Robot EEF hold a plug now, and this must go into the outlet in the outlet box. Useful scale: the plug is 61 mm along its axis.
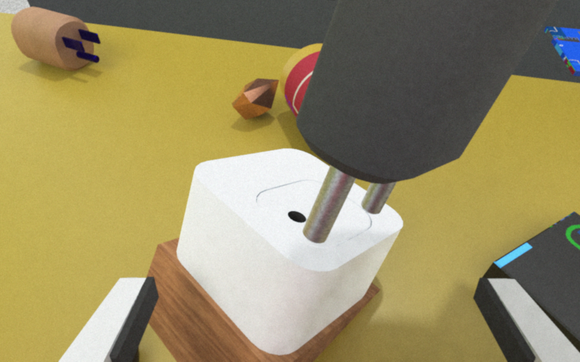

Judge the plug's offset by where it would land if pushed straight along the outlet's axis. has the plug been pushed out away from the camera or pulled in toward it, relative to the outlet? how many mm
pulled in toward the camera, 39.5 mm
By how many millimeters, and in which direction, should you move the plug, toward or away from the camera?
39.5 mm away from the camera
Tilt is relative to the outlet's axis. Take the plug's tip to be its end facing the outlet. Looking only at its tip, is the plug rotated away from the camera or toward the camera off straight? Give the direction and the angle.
Away from the camera, 2°
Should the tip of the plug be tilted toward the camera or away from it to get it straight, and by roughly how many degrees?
Toward the camera, 2°
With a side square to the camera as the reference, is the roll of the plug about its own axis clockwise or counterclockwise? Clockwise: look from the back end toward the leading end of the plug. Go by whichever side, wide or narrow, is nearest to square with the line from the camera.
clockwise
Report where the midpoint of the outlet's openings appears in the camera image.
(316, 209)
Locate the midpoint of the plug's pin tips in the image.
(344, 221)
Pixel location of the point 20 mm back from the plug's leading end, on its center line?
(391, 127)
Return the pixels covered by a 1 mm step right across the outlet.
3.3
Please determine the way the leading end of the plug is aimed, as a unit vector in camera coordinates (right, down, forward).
[-0.31, 0.82, 0.48]
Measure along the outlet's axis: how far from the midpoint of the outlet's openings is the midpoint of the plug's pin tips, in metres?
0.0224 m
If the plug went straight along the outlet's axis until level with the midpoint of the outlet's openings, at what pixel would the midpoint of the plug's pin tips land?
(305, 304)
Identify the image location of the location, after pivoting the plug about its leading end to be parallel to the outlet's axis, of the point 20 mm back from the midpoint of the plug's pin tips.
(389, 125)
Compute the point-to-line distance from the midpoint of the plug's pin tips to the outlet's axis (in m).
0.0402
